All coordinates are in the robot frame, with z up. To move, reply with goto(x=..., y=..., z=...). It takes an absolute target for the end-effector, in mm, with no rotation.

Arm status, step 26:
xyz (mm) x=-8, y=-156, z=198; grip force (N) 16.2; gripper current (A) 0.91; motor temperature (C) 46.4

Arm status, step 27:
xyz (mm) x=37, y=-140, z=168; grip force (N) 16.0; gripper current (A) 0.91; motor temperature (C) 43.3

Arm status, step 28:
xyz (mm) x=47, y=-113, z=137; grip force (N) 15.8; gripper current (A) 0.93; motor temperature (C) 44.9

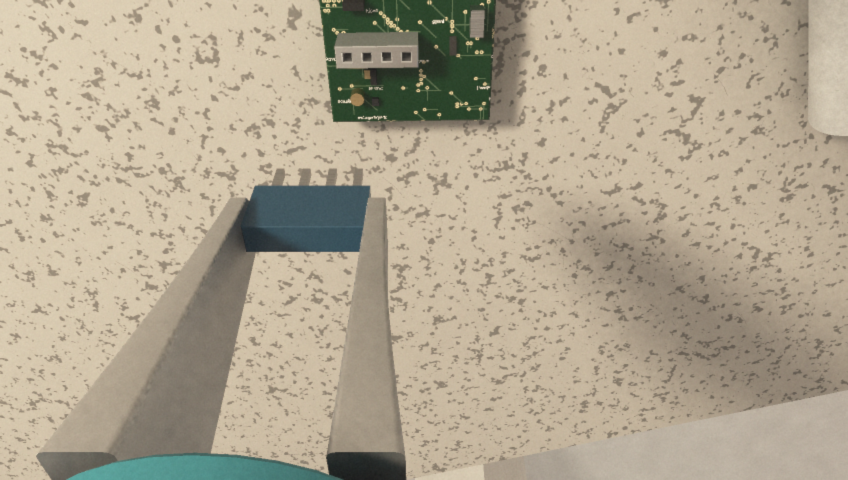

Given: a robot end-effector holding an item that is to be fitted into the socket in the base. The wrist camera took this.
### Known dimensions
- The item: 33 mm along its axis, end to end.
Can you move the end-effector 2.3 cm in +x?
goto(x=70, y=-113, z=137)
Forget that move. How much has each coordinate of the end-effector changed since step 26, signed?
x=55, y=43, z=-61
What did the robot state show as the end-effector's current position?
x=47, y=-113, z=137
